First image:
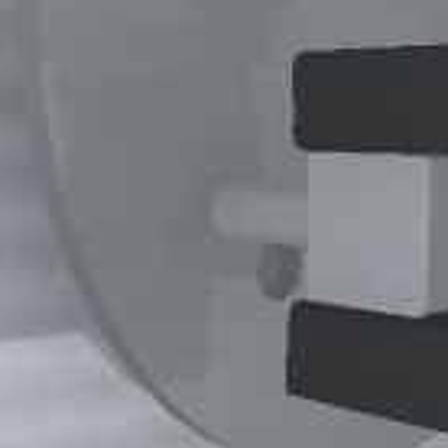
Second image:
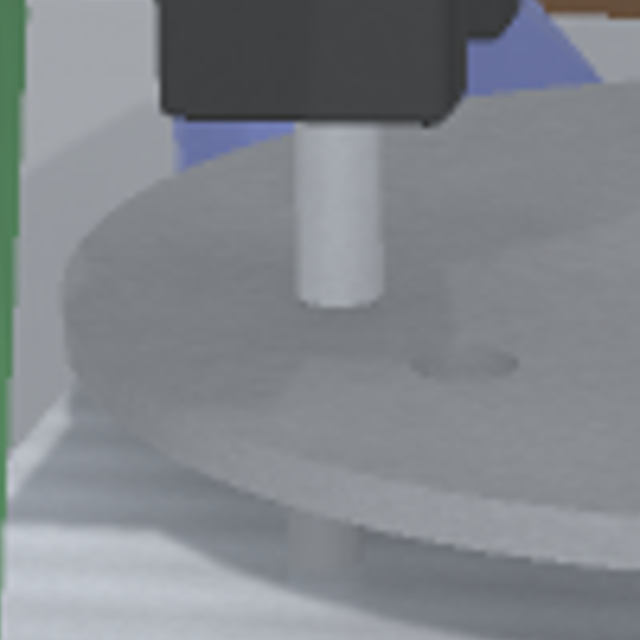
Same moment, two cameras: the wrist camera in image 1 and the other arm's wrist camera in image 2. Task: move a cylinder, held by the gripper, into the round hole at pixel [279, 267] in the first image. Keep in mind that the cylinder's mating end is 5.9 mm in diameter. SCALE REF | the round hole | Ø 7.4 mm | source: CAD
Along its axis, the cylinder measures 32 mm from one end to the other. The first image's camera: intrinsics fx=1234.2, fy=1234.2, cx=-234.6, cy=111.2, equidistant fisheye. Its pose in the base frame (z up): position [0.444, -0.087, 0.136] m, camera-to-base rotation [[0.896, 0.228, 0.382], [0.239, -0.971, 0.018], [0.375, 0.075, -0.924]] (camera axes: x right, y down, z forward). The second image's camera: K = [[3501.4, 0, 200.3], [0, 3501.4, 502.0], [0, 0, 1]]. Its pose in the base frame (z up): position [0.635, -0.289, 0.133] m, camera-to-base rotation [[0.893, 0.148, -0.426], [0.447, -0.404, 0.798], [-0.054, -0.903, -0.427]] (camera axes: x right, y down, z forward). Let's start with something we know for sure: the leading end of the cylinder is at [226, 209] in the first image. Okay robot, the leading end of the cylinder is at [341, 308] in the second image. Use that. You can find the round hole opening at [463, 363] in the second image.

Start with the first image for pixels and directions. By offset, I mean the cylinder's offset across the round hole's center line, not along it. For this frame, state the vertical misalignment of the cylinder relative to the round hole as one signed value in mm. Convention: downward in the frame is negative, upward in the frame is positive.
+6 mm

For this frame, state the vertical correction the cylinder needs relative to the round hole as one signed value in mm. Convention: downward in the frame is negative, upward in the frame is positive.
-6 mm

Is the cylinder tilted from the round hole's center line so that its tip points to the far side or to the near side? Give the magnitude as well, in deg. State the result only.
0°

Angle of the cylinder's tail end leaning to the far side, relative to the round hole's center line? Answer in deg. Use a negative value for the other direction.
0

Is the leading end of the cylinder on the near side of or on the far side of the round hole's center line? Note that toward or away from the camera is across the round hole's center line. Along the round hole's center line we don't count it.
Near side

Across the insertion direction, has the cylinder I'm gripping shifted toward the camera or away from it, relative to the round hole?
It has shifted toward the camera.

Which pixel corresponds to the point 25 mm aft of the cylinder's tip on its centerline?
[407, 226]

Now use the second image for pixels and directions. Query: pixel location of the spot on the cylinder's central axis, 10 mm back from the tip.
[337, 170]

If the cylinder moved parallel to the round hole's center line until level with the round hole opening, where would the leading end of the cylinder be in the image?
[341, 325]

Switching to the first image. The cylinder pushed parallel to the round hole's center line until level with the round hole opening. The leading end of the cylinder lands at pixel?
[218, 208]
